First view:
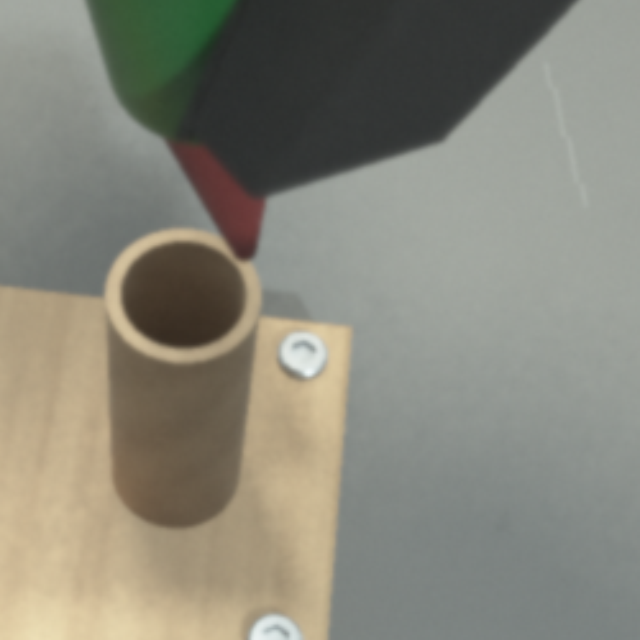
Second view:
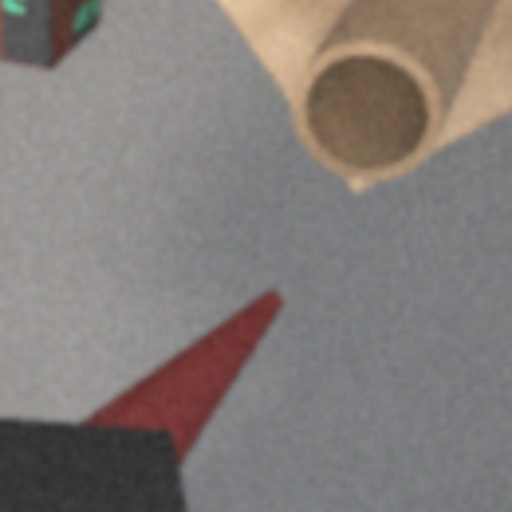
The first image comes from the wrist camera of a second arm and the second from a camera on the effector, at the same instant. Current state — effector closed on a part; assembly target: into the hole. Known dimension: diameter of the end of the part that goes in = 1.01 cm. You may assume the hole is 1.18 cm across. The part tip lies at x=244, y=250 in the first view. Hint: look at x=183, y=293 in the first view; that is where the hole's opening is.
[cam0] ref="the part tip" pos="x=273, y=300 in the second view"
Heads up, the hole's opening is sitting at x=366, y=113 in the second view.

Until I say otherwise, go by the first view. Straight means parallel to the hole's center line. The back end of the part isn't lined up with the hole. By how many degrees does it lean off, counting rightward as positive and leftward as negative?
-6°
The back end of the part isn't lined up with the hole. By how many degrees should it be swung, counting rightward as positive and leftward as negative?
+6°
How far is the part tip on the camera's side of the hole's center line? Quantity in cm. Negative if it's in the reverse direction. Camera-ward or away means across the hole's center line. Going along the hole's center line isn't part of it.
0.82
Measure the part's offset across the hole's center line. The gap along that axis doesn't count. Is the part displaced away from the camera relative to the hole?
No
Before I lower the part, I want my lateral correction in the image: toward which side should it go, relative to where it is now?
The left.
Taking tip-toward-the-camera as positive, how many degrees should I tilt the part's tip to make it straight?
11 degrees
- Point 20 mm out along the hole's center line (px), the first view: x=188, y=167
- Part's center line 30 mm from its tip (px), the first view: x=211, y=69
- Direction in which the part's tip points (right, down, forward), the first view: [0.13, 0.35, 0.93]
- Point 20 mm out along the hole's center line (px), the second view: x=313, y=210
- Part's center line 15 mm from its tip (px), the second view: x=184, y=392
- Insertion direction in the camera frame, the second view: [0.38, -0.52, 0.76]
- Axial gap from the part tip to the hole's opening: 2.08 cm
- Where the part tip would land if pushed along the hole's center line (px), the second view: x=330, y=193
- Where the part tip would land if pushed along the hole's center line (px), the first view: x=232, y=375
